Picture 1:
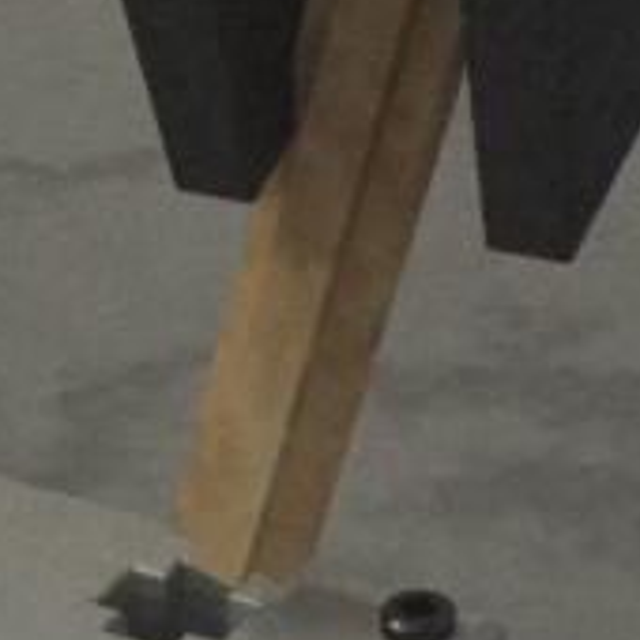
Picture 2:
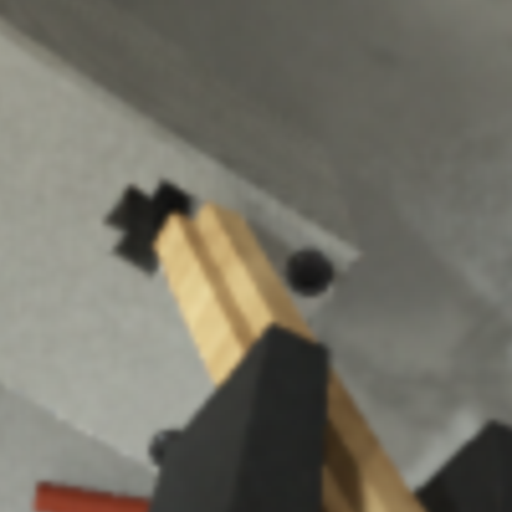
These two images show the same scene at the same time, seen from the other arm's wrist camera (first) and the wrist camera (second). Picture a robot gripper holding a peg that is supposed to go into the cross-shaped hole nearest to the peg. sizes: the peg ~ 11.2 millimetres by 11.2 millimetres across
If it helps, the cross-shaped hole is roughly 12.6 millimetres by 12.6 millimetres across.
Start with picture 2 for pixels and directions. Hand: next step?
Swing the peg's back end 14.3° left and 8.4° toward the camera, pivoting on its tip. Turn it 5.3° clockwise, as seen from its back end. Shift the peg 5.5 mm left. Then push it straight in.
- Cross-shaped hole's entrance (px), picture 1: (176, 602)
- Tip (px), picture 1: (240, 547)
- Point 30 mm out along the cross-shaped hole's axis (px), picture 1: (160, 263)
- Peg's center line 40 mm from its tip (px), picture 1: (363, 116)
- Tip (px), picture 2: (201, 241)
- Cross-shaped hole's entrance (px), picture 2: (158, 229)
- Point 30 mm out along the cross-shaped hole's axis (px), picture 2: (152, 333)
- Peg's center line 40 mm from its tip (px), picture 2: (306, 439)
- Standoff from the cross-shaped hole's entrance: 4.7 mm
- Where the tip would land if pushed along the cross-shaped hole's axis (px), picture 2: (200, 227)
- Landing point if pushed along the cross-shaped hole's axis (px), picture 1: (241, 596)

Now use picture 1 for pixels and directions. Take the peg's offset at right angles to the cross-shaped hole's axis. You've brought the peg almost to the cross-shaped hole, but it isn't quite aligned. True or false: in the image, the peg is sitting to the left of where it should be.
False

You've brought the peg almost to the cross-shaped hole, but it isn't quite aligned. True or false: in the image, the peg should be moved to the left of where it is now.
True

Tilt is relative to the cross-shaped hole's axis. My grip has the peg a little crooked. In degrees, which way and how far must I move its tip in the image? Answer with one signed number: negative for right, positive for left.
-14.3°

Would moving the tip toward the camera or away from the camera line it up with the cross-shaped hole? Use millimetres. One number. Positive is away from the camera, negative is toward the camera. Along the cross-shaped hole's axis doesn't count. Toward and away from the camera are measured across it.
-0.5
